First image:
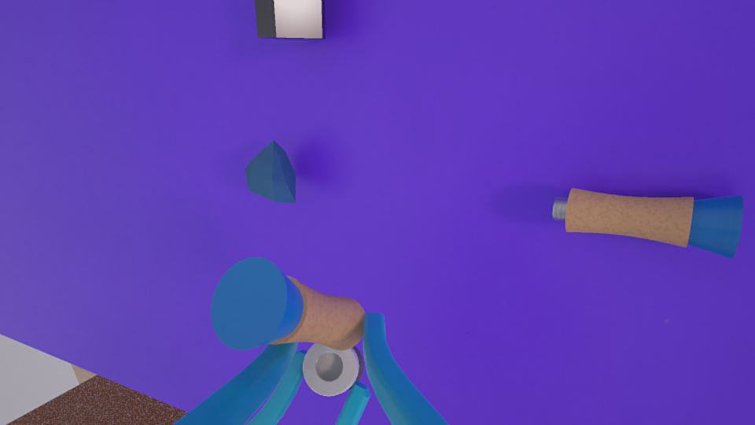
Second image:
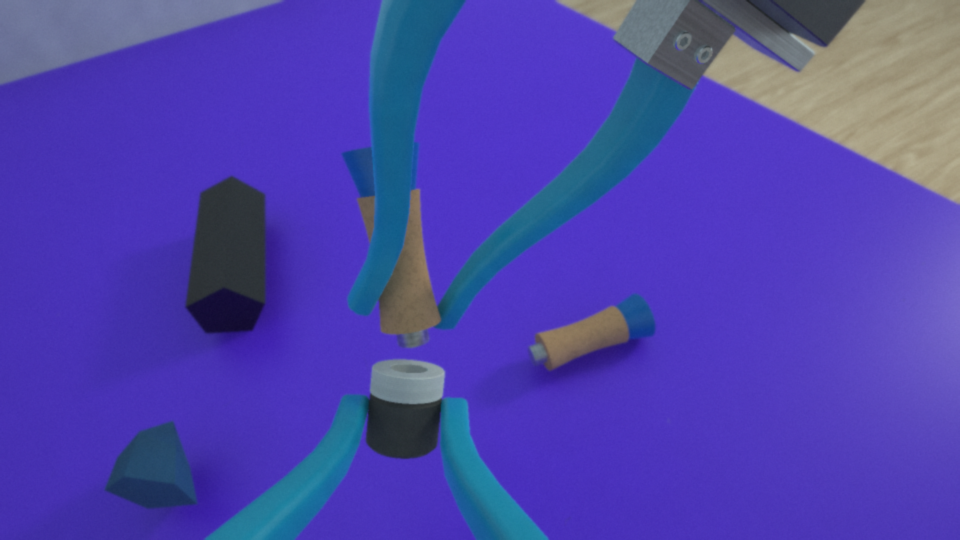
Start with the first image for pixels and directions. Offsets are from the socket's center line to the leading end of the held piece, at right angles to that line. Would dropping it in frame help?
Yes
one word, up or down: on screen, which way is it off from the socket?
up
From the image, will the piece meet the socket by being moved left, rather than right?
Yes
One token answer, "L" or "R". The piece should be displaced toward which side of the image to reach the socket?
L
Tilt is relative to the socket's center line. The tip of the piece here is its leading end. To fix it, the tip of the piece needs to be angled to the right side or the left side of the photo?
It needs to be angled to the left side.
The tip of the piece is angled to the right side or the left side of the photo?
It is angled to the right side.
